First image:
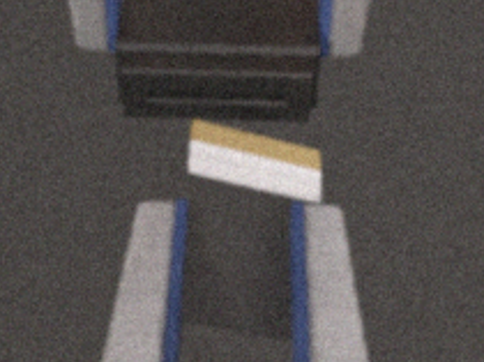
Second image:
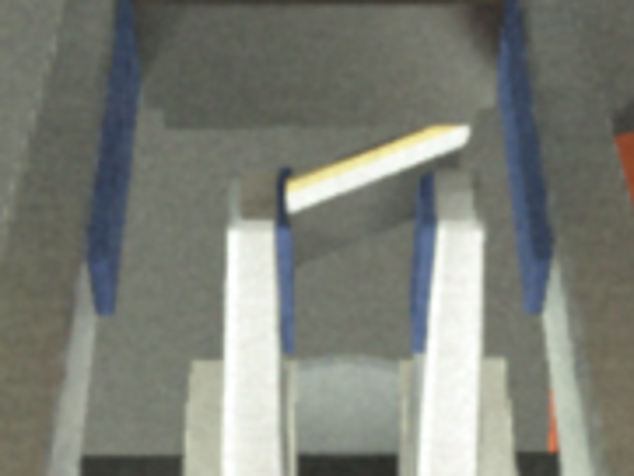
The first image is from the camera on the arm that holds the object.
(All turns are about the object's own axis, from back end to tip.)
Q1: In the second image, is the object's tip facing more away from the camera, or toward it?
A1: toward

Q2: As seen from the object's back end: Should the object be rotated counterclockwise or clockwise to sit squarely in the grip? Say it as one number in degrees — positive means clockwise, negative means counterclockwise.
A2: -21.6

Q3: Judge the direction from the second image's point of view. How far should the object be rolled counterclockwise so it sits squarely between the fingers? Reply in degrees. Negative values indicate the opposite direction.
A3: -21.6

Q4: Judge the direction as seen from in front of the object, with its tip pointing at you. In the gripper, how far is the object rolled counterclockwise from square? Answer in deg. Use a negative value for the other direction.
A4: 21.6
